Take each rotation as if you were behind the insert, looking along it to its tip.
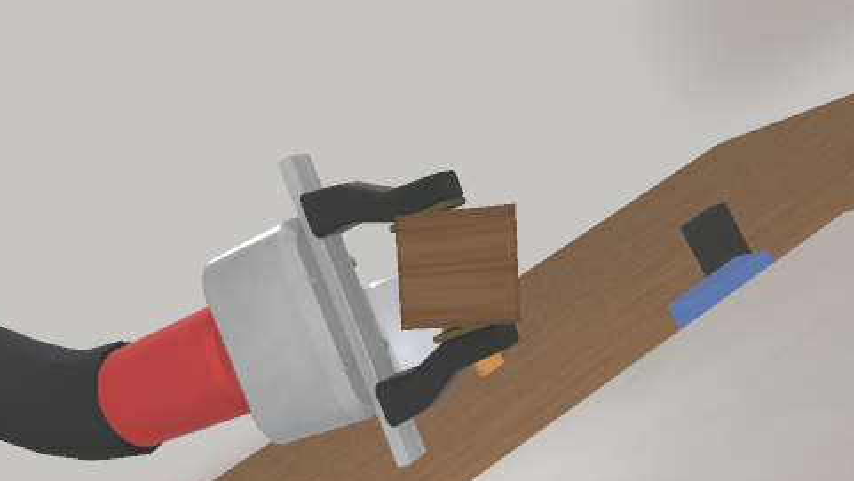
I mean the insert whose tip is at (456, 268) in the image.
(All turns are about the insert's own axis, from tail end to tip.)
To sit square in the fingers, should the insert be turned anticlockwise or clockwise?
Clockwise
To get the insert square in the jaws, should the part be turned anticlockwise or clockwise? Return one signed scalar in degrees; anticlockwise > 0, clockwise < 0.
-18
